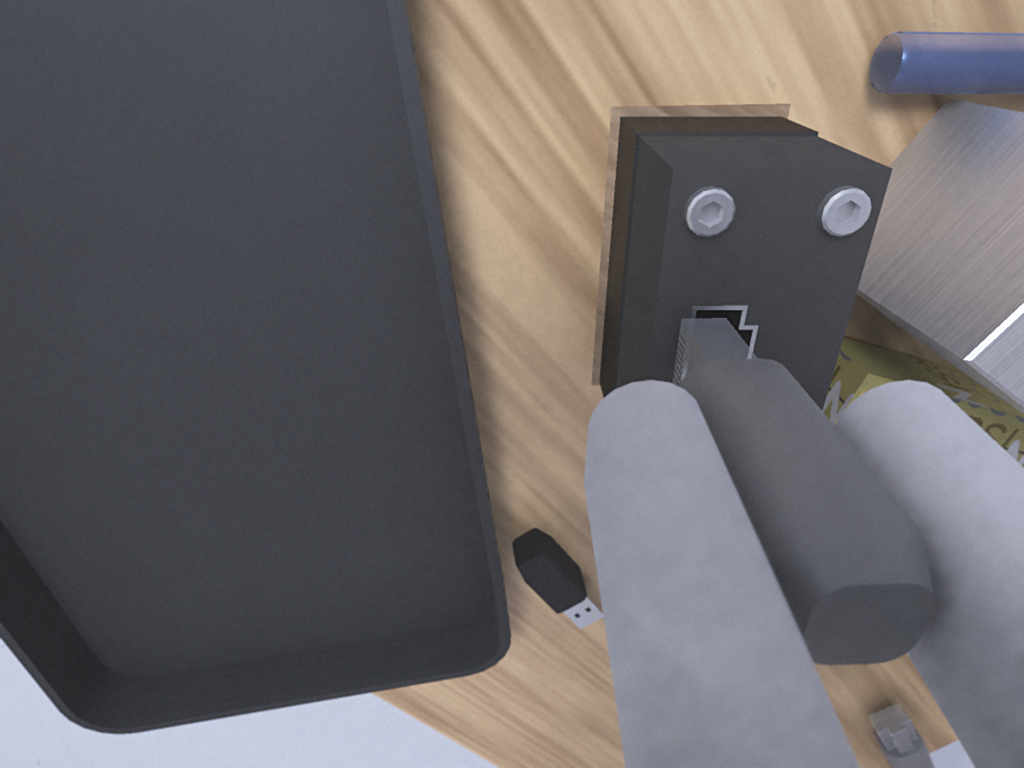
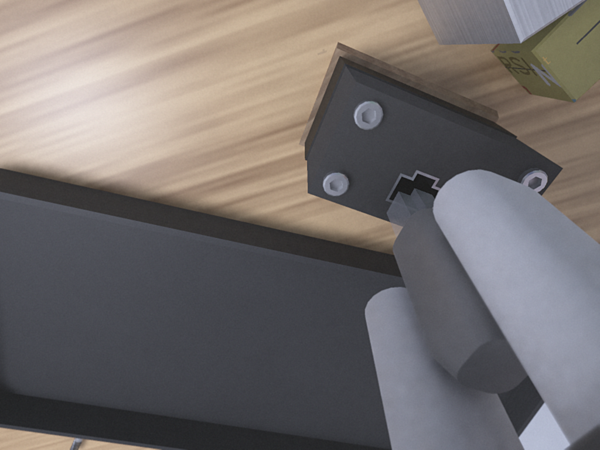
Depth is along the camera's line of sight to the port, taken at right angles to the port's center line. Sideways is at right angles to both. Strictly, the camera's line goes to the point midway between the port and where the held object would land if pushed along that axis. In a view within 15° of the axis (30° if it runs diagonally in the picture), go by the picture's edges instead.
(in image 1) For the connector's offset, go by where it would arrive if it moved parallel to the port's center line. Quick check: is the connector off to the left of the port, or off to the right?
It's off to the left.
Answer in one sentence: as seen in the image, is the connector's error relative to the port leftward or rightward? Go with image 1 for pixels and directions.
Its error is leftward.
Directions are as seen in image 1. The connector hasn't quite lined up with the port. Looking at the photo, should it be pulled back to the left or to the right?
It should be pulled back to the right.
